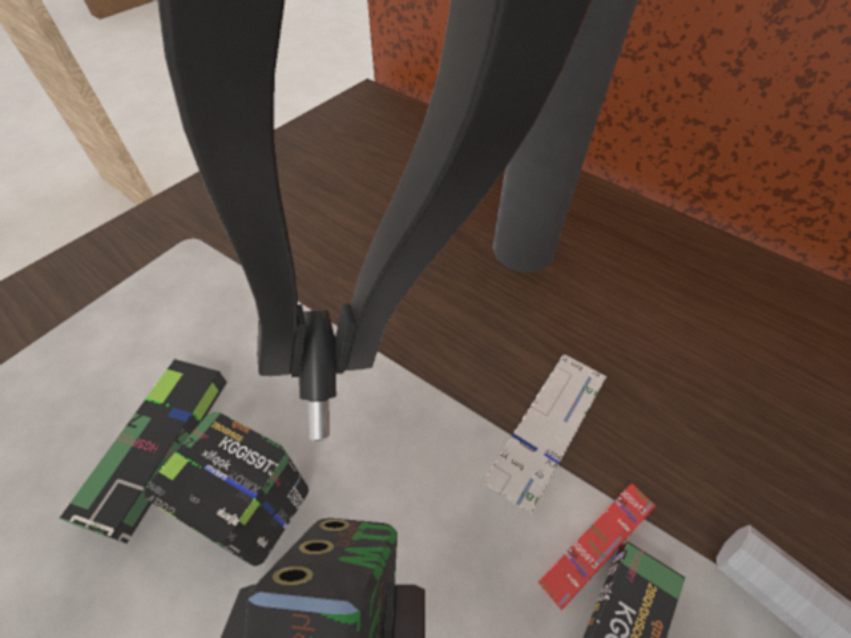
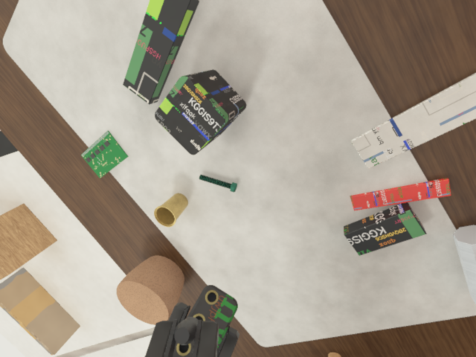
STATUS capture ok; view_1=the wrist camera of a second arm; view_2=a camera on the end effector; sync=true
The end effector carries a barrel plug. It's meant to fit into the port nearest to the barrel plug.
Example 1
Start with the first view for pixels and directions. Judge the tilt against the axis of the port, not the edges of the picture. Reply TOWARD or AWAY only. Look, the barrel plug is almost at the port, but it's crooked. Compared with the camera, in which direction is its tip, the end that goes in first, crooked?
AWAY
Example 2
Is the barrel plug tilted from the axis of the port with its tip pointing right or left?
right
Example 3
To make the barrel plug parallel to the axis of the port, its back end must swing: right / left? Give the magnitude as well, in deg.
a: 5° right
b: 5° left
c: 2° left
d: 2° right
a
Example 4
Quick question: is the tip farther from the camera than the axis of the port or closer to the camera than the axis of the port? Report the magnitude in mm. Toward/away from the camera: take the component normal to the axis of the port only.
closer, 0.4 mm
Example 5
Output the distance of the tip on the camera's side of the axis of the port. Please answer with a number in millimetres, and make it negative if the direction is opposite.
0.4
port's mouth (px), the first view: x=316, y=546
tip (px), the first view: x=319, y=439
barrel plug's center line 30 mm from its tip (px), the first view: x=316, y=322
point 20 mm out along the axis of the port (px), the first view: x=321, y=466
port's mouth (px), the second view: x=198, y=321
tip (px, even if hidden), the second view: x=194, y=324
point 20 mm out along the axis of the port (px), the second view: x=197, y=323
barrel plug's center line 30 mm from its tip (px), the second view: x=183, y=334
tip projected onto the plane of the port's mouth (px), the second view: x=196, y=321
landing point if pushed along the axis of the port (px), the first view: x=311, y=547
